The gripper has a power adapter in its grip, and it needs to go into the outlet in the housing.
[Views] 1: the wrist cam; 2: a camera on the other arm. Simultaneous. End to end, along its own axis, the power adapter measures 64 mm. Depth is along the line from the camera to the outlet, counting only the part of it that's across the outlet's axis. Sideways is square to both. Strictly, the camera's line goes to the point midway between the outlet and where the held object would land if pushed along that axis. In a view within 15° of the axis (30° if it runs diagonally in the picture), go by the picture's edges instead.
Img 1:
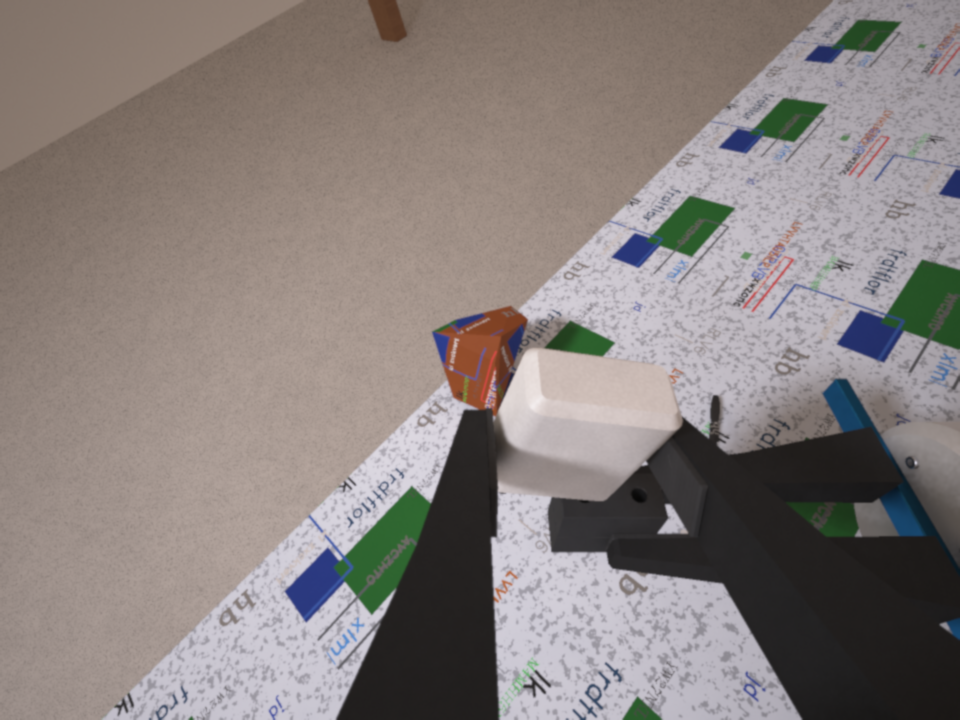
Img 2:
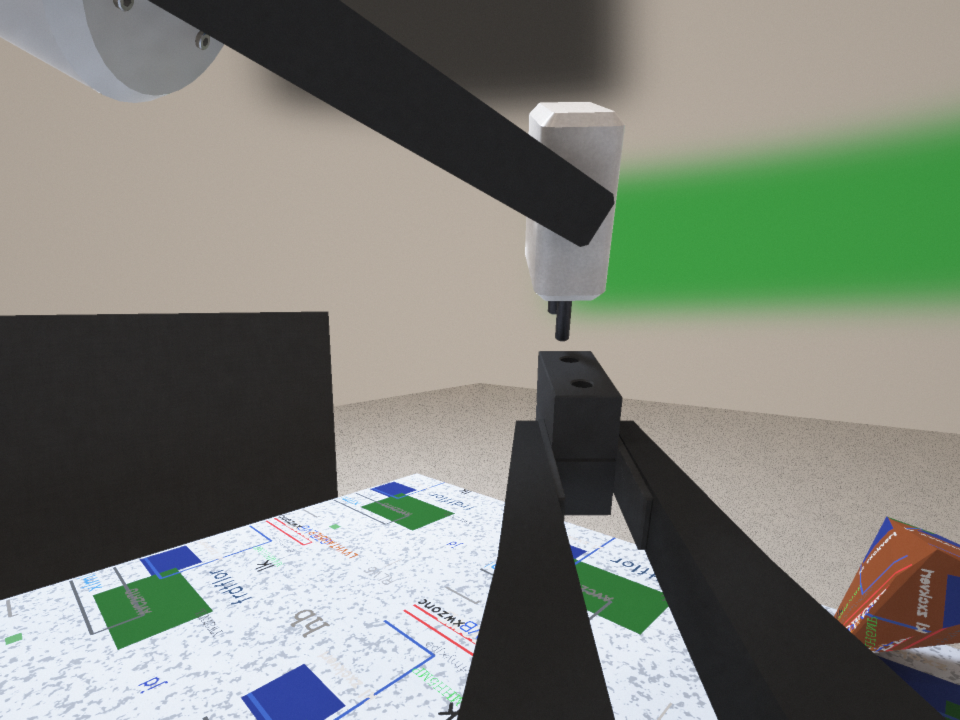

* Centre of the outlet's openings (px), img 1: (611, 494)
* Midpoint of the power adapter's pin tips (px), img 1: (529, 491)
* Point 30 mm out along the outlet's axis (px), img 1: (633, 451)
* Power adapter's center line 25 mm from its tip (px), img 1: (554, 456)
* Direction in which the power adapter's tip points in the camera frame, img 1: [-0.21, 0.61, 0.76]
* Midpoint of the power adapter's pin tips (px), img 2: (557, 325)
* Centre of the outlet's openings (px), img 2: (575, 370)
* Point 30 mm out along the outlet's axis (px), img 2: (582, 260)
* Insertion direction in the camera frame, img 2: [0.00, 0.95, 0.33]
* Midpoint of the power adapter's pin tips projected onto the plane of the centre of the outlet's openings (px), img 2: (556, 340)
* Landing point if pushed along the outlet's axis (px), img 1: (528, 497)
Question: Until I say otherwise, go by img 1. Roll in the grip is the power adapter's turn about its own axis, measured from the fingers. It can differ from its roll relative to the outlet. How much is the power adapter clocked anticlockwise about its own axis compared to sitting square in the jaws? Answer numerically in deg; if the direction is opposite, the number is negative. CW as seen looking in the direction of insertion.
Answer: 0
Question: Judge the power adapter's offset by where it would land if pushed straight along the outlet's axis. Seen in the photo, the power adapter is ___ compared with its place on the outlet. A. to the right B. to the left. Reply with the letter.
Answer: B
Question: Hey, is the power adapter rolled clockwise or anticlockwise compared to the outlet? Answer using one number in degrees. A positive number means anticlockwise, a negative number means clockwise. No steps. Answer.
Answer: 0
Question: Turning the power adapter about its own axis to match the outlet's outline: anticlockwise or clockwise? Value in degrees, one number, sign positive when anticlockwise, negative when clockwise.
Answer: 0
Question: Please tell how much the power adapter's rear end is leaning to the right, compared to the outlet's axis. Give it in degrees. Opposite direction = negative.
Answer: +11
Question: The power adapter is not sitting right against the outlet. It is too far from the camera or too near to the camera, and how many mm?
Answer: Too near to the camera, by 13 mm.
